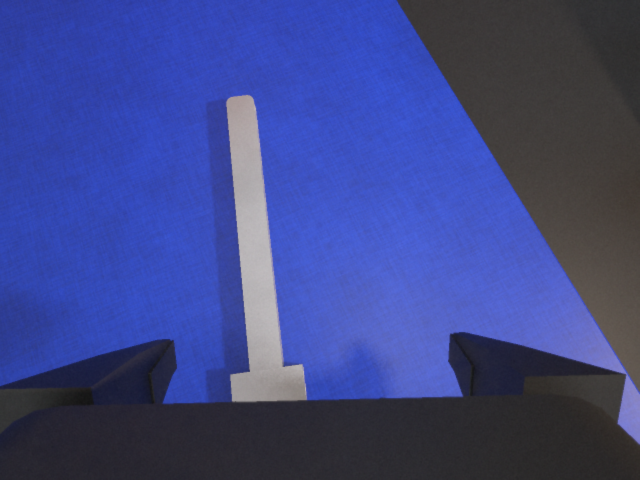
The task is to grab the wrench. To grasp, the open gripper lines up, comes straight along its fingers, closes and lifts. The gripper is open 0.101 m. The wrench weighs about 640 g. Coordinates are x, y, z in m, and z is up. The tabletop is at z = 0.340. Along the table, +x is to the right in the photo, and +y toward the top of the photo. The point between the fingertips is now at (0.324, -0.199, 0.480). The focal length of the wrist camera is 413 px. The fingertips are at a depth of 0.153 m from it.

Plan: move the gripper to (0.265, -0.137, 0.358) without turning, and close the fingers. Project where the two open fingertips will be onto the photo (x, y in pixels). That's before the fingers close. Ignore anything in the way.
(157, 262) and (303, 259)

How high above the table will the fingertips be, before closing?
0.018 m

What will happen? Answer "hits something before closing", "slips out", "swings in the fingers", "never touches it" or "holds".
never touches it
